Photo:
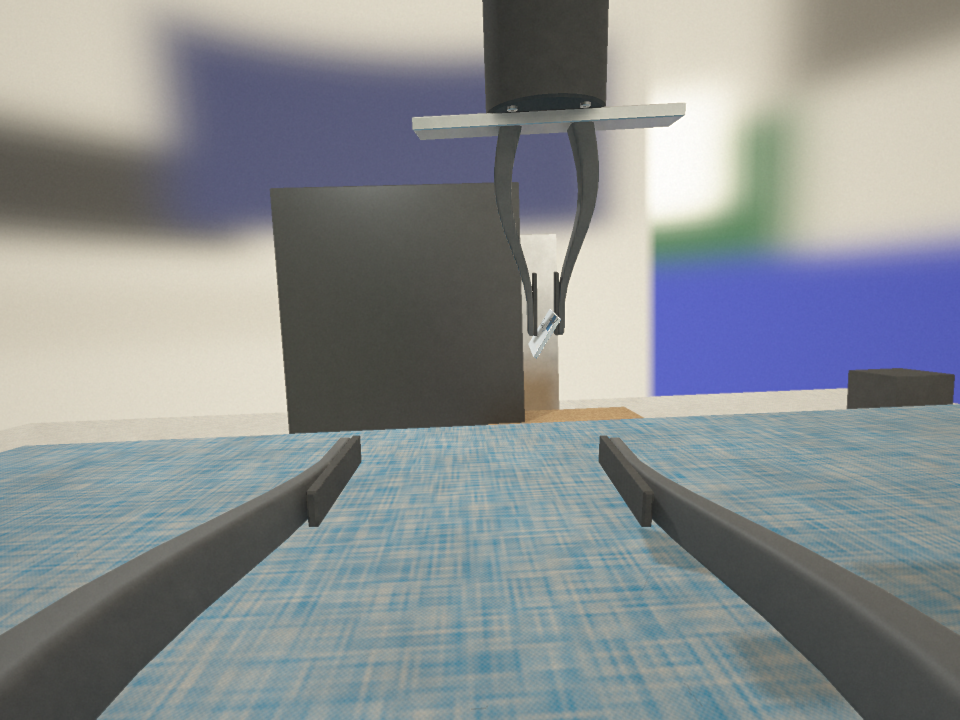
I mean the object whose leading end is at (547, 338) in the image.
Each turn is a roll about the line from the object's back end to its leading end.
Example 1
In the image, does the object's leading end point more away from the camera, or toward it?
Toward
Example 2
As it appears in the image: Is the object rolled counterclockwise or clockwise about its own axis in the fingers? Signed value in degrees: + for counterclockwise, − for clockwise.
-32
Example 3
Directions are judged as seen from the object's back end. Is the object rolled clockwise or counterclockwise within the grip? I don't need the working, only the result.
Counterclockwise
